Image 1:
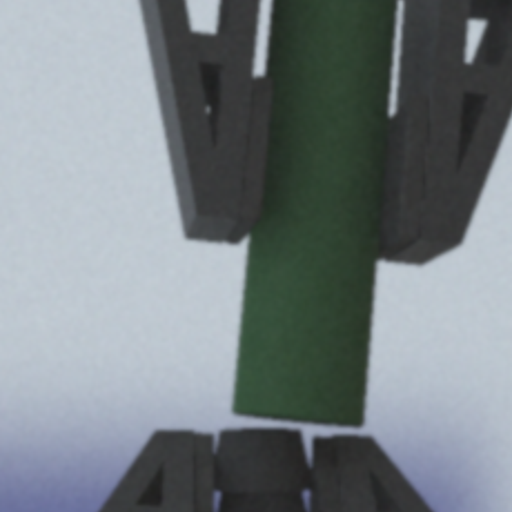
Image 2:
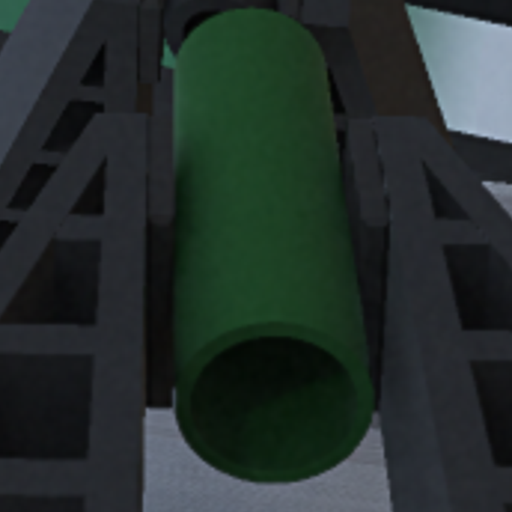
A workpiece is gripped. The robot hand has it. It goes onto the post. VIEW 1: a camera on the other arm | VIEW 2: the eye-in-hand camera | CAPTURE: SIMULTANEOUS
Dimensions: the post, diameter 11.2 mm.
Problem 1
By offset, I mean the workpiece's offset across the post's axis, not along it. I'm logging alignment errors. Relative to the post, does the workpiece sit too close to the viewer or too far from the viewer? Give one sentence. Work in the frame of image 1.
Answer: It sits too close to the viewer.

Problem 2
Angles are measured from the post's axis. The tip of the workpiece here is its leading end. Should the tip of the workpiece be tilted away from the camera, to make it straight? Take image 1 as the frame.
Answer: Yes

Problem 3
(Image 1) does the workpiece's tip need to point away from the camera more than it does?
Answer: yes

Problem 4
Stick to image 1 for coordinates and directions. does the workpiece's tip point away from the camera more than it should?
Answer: no

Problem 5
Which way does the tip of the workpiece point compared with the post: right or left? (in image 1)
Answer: Left

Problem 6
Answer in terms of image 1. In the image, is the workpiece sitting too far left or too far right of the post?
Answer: Right
